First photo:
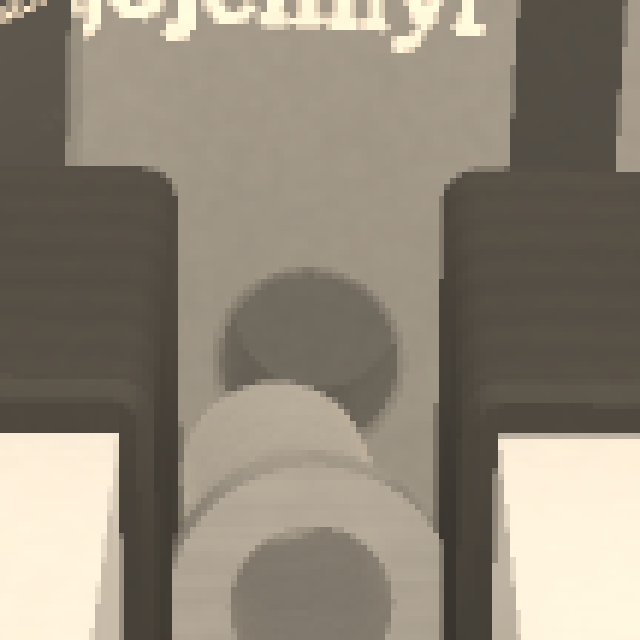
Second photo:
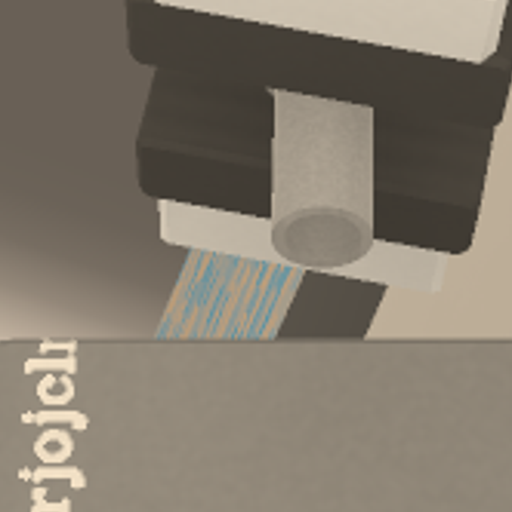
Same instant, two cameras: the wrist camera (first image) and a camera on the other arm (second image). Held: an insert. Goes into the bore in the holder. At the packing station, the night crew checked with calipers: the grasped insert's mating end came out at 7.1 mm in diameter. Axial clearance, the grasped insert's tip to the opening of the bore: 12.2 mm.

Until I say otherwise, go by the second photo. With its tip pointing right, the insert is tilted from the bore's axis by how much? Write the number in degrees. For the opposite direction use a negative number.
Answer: -1
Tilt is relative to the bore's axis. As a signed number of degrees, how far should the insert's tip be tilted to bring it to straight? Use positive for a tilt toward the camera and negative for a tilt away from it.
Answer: -6°
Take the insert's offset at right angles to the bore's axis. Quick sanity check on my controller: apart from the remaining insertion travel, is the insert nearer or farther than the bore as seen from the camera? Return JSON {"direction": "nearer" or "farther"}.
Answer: {"direction": "nearer"}
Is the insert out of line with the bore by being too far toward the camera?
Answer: Yes
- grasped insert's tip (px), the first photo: (274, 473)
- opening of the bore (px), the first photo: (308, 362)
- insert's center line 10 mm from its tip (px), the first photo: (295, 546)
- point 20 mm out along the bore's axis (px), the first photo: (291, 478)
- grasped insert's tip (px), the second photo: (322, 238)
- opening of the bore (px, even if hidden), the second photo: (297, 403)
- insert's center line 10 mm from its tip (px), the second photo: (323, 123)
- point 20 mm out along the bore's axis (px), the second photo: (297, 148)
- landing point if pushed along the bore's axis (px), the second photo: (323, 398)
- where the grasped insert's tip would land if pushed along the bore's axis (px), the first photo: (286, 403)
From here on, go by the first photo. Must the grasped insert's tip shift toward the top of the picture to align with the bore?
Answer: yes
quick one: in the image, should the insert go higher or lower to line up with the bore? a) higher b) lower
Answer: a
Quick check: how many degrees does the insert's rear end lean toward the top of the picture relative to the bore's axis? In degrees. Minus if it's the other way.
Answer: -1
